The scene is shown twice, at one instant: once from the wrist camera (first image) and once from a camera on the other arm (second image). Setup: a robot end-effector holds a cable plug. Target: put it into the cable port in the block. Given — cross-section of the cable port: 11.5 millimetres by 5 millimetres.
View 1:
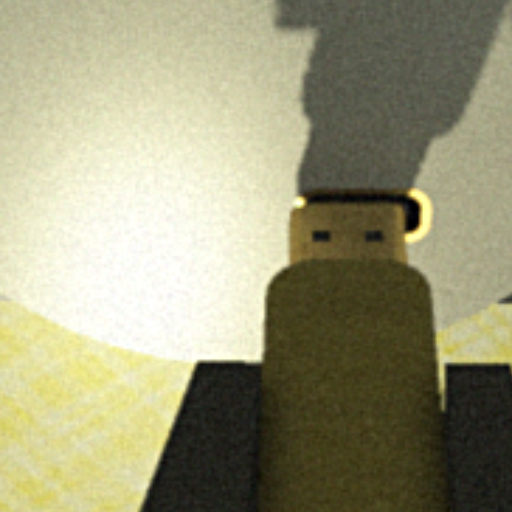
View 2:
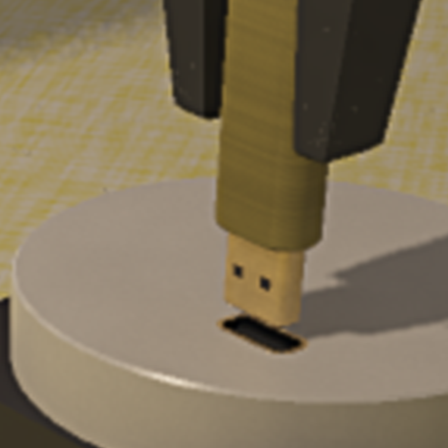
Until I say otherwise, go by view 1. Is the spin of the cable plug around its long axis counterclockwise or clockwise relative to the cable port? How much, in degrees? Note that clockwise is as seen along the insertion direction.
0 degrees
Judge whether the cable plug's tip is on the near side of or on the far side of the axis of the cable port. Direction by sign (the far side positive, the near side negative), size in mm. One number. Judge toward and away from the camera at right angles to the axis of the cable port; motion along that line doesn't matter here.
-1
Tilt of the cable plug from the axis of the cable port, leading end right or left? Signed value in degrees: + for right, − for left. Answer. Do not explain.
-1
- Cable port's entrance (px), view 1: (362, 214)
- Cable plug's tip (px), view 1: (346, 220)
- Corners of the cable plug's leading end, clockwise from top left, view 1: (288, 202), (404, 201), (403, 238), (289, 239)
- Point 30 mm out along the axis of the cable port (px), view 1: (363, 440)
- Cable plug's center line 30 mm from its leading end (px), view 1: (351, 453)
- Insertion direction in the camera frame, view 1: [0.02, -0.57, 0.82]
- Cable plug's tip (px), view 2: (260, 310)
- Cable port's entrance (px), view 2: (262, 334)
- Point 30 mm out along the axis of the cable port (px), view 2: (277, 105)
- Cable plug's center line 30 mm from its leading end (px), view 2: (279, 82)
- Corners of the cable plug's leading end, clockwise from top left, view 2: (218, 299), (242, 291), (304, 320), (279, 329)
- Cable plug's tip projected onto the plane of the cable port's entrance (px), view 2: (259, 327)
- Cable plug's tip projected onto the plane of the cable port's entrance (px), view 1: (346, 205)
